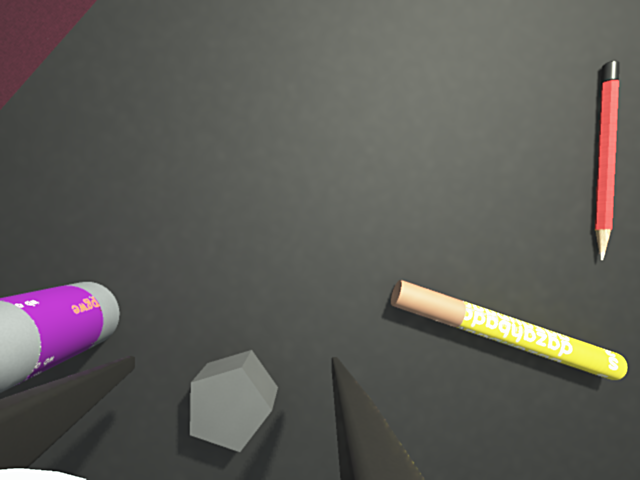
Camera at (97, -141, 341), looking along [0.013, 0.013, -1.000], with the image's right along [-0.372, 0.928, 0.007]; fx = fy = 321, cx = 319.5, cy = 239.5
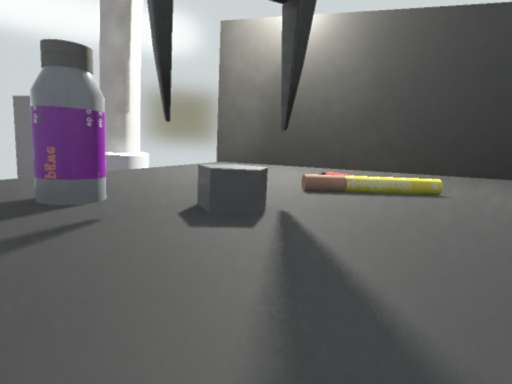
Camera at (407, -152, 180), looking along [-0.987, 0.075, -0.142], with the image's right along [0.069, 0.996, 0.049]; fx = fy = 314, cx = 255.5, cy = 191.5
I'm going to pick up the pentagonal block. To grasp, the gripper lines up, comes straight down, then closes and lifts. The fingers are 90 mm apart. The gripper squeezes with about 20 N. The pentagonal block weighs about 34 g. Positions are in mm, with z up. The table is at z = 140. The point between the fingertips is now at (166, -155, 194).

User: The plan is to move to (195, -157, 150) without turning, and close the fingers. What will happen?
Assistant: It's held firmly, and lifts cleanly.

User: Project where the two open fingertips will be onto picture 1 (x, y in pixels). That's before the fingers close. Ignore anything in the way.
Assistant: (154, 376) and (305, 377)
